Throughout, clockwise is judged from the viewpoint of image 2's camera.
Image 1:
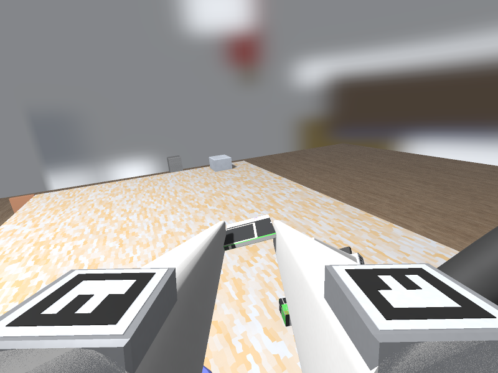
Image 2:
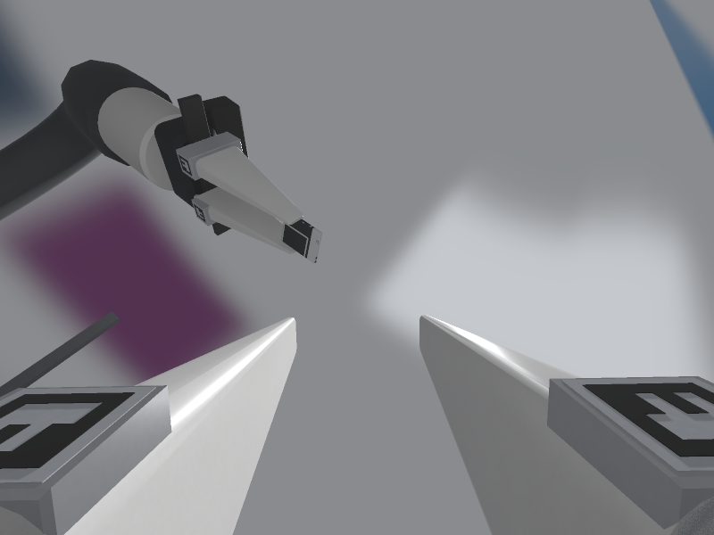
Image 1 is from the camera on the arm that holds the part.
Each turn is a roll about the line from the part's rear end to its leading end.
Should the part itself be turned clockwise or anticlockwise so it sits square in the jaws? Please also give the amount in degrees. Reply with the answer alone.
13° anticlockwise
